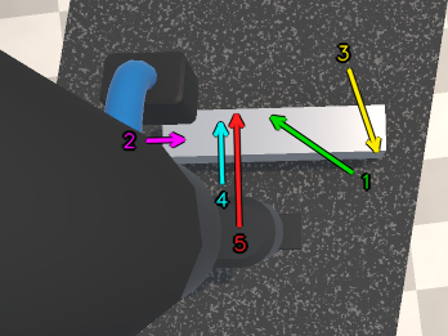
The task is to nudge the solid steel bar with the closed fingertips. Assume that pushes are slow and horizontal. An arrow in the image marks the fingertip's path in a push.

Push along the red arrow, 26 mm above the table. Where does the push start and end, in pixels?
From [239, 225] to [236, 115]

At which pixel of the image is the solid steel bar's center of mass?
[277, 135]

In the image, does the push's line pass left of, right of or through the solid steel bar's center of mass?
Left of it

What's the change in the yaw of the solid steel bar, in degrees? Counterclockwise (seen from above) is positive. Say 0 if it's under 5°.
-23
